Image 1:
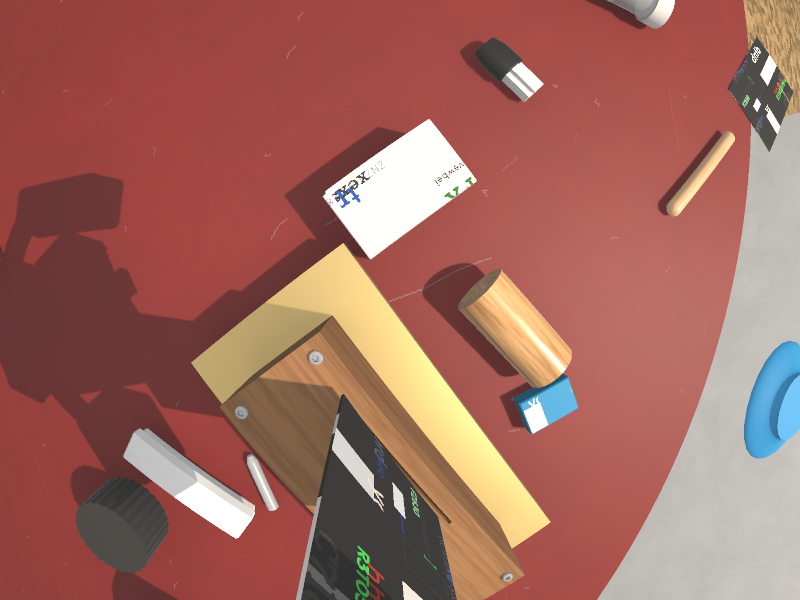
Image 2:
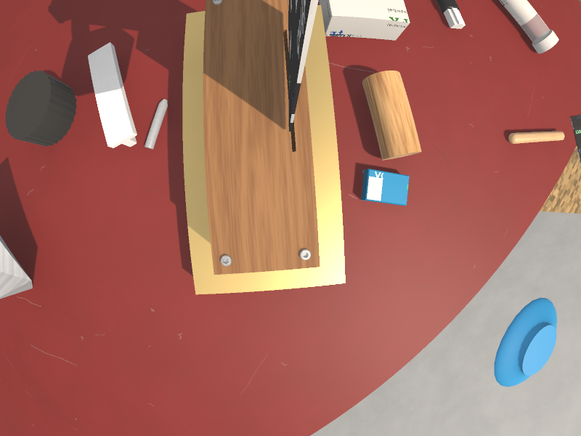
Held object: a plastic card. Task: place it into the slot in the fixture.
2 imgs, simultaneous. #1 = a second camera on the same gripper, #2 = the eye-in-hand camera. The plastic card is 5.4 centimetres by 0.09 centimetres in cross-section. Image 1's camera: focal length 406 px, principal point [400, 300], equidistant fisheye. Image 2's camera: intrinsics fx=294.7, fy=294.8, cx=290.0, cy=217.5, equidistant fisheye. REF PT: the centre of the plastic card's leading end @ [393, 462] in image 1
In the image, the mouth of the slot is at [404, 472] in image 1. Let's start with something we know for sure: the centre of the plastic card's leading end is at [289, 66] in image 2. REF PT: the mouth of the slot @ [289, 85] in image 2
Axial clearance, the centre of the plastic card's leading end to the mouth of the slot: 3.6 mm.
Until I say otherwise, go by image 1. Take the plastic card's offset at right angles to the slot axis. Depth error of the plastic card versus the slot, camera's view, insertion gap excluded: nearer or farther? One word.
nearer

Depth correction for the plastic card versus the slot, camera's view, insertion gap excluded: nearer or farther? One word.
farther

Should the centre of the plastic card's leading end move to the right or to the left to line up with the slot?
right

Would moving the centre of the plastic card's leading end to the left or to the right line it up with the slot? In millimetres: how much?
right, 3.1 mm

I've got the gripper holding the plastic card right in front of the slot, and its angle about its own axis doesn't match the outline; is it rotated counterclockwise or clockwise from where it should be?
It's rotated 4° clockwise from where it should be.

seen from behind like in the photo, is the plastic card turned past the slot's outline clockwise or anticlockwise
clockwise

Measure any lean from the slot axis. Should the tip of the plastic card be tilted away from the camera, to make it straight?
Yes

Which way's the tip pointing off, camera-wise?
Toward the camera.

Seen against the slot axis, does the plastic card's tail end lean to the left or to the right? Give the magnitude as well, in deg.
left, 1°

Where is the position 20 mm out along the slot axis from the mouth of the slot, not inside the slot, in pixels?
[409, 506]

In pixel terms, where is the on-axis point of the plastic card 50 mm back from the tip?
[402, 580]

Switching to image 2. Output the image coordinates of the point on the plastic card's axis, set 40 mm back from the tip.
[295, 9]

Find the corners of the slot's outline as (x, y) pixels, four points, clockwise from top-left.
[283, 31], [286, 31], [295, 149], [292, 149]

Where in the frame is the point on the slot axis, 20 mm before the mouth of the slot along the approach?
[293, 63]

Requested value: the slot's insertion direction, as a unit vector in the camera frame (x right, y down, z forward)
[-0.07, -0.06, 1.00]

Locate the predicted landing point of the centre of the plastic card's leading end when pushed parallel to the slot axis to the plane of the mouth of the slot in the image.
[289, 70]

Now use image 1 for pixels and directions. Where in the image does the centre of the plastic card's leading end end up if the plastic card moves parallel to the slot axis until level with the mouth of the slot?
[392, 456]
